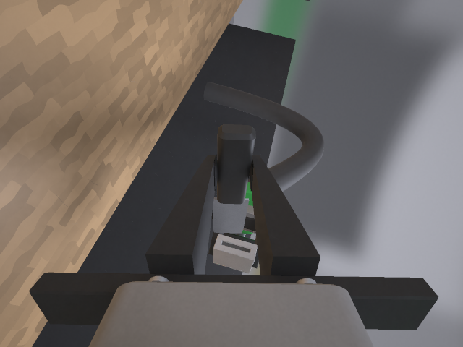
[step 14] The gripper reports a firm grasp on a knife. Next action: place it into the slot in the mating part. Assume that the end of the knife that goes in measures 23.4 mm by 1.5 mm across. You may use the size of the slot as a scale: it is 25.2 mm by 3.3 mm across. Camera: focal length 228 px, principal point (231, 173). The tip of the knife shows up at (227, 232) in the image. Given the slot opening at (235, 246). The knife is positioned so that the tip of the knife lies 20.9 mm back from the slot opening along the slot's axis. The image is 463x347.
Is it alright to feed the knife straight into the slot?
No. Swing the knife's rear end 3° away from the camera, pivoting on its leading end. Roll it 15° clockwise, as seen from its rear end. Shift the knife 9 mm right. Then guide it straight in.
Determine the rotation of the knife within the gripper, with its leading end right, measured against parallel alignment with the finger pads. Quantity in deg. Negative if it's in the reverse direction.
-3
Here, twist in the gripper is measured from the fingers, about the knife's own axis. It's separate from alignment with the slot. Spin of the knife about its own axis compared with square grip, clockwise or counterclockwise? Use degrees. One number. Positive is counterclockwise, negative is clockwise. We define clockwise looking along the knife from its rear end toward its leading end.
1
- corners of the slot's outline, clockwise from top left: (222, 240), (250, 248), (249, 252), (221, 244)
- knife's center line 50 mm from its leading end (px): (231, 197)
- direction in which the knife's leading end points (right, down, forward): [-0.05, 0.65, 0.76]
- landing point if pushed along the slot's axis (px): (226, 244)
